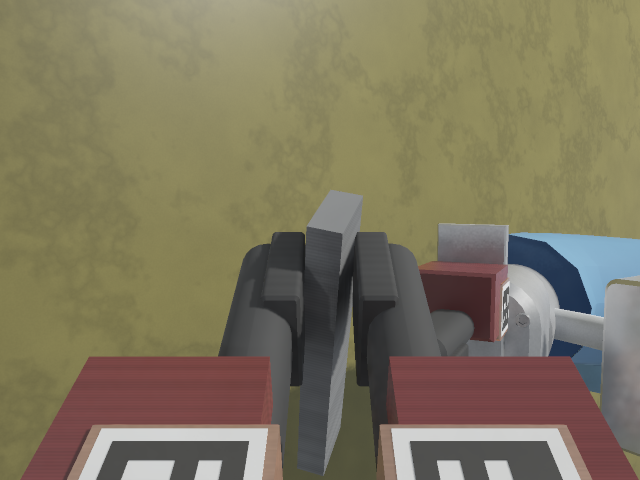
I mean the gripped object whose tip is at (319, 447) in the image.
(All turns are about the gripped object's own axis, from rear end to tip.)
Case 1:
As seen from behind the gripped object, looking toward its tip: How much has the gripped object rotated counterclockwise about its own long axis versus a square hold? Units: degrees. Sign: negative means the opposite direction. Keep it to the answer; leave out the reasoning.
-16.5

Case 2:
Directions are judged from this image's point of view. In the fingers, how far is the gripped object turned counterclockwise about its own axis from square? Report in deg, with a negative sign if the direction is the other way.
-16.5

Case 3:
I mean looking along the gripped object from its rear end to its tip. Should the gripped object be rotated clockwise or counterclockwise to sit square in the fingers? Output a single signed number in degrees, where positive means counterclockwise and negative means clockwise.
16.5
